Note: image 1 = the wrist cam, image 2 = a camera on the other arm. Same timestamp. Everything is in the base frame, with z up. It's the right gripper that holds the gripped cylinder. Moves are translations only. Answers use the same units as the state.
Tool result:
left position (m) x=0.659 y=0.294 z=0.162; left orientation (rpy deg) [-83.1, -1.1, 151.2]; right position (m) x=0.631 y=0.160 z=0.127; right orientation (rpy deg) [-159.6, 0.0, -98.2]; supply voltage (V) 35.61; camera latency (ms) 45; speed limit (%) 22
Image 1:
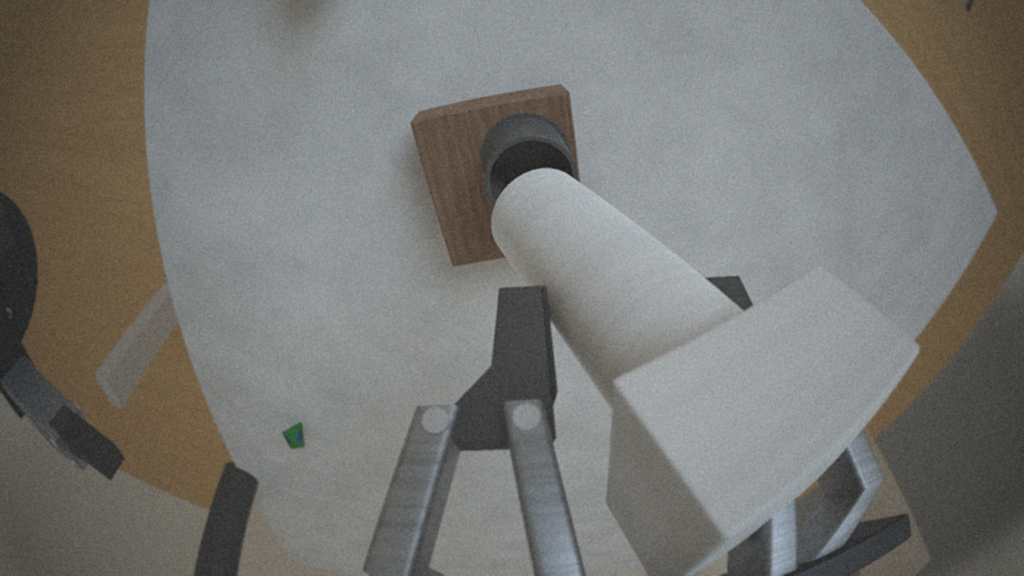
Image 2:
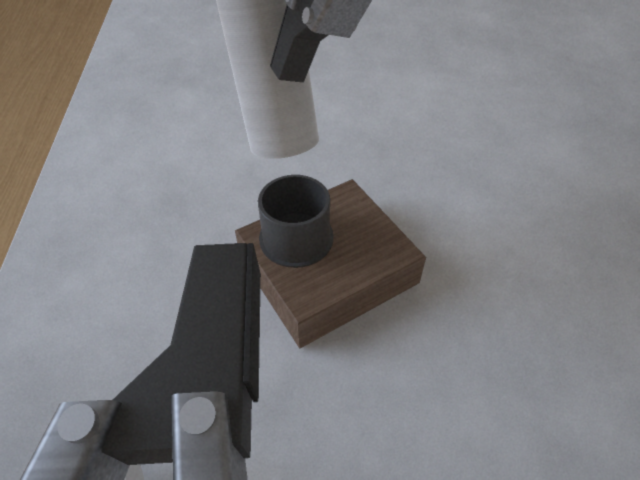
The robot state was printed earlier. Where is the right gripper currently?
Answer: x=0.631 y=0.160 z=0.127

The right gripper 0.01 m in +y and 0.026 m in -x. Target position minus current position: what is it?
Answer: x=-0.026 y=0.010 z=0.000
